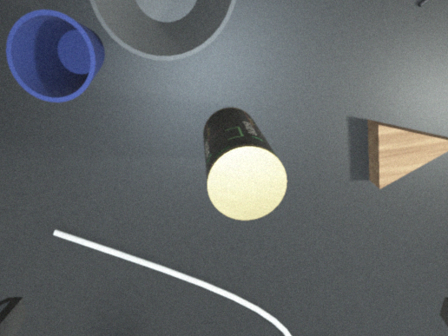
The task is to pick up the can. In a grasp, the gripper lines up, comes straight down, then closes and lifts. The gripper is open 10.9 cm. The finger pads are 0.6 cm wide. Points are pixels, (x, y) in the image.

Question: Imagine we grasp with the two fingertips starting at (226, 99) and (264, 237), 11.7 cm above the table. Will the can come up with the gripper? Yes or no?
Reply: Yes
